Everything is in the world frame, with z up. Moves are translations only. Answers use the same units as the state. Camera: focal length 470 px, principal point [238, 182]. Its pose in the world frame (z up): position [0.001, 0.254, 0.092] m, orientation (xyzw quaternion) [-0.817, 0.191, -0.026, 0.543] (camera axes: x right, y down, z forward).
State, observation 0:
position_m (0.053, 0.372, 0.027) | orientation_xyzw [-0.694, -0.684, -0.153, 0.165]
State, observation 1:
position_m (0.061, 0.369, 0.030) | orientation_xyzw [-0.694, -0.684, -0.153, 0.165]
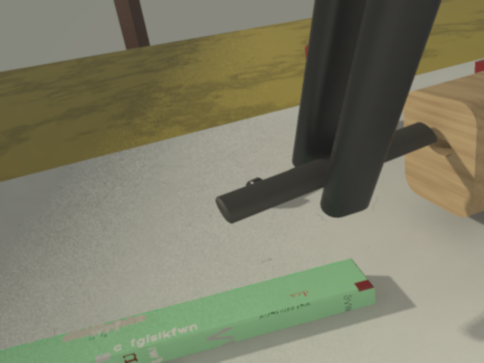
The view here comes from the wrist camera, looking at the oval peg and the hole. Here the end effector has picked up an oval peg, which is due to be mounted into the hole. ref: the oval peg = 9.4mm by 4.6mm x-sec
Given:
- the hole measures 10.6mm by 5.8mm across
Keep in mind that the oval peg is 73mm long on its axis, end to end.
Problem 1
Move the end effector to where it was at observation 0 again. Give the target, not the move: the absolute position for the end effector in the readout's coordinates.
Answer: (0.053, 0.372, 0.027)

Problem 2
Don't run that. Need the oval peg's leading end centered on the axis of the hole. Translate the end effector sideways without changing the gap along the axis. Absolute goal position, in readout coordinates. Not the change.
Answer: (0.061, 0.367, 0.025)
